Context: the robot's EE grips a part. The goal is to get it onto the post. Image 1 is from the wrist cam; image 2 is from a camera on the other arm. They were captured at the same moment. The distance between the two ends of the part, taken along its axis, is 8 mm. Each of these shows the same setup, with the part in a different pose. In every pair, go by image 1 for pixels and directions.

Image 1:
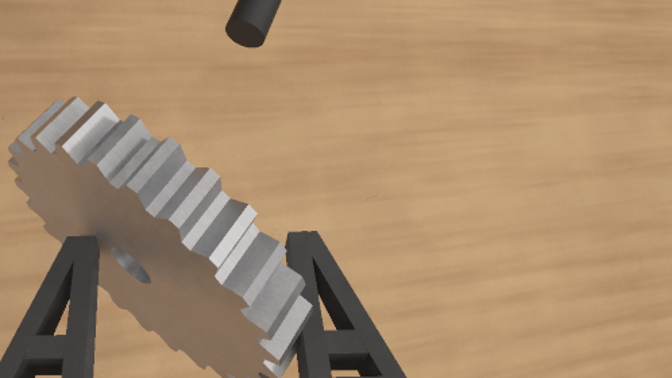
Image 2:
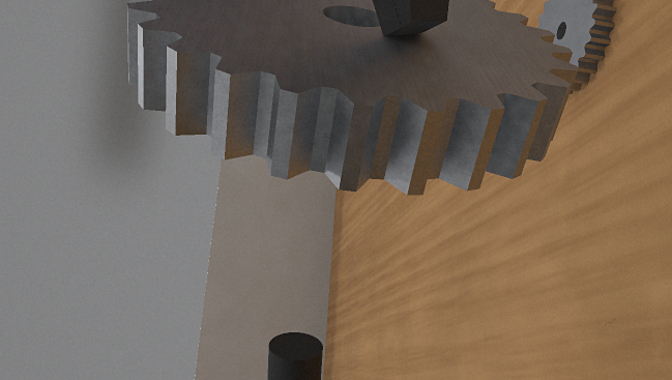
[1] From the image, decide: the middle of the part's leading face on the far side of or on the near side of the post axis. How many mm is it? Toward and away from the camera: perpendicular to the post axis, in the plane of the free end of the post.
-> Far side, 4.9 mm

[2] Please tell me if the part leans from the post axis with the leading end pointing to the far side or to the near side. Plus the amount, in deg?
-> Far side, 1°

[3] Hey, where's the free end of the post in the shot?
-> (244, 34)

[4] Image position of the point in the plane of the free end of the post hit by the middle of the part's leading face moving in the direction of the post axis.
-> (242, 50)

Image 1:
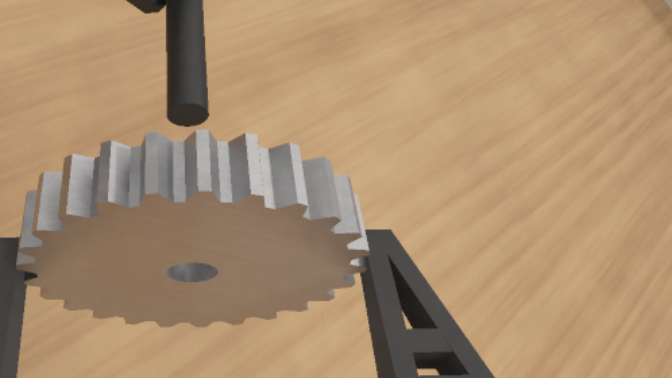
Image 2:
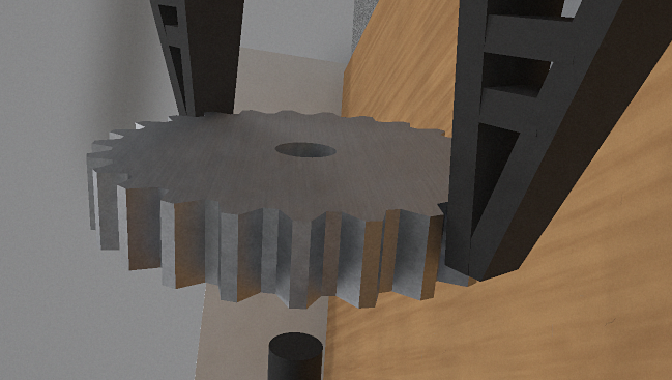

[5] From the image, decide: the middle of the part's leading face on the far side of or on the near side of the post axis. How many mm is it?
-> 0.0 mm

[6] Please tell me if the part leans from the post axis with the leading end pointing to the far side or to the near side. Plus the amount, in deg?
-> 0°

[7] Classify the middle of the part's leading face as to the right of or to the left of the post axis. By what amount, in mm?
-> 0.0 mm

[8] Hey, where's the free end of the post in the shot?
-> (187, 115)

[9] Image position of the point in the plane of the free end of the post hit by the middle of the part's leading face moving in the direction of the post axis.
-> (187, 115)

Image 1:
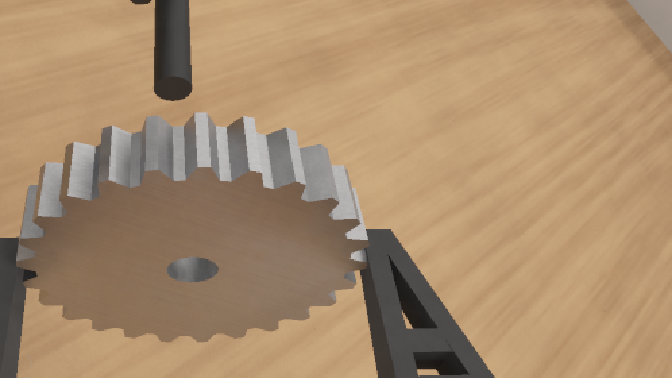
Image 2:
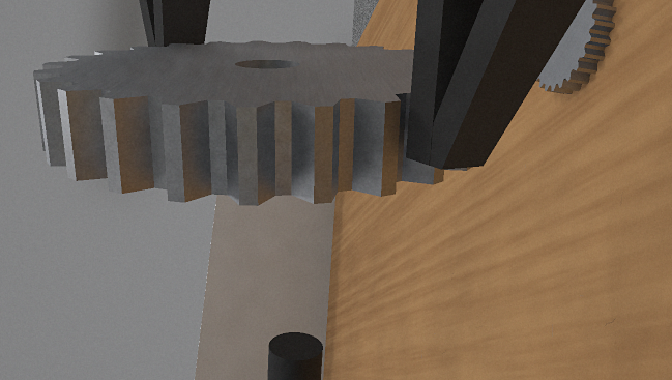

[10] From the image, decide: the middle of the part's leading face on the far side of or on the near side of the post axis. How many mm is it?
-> Near side, 3.7 mm

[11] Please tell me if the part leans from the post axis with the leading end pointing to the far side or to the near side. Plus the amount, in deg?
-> Far side, 3°

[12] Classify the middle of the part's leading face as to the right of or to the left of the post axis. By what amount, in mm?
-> Right, 2.5 mm

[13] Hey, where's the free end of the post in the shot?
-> (172, 88)

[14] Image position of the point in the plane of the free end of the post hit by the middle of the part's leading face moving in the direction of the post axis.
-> (186, 75)

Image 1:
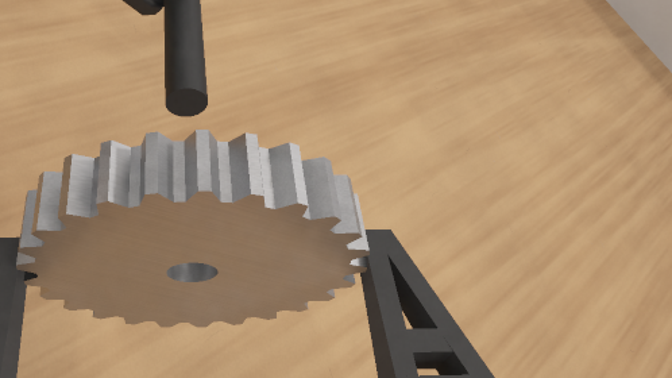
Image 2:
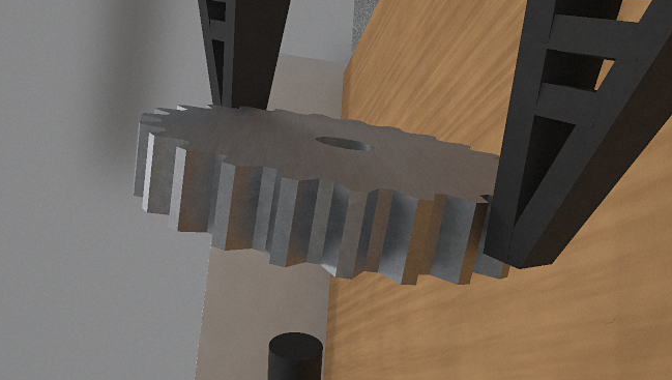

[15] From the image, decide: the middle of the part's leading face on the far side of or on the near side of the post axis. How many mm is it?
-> Far side, 4.9 mm

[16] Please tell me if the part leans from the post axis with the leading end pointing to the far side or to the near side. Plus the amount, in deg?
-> Near side, 7°

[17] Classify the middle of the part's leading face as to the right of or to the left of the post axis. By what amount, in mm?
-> Left, 0.1 mm

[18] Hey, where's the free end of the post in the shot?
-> (186, 102)

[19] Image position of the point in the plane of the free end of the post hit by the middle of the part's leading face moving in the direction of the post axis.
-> (186, 121)
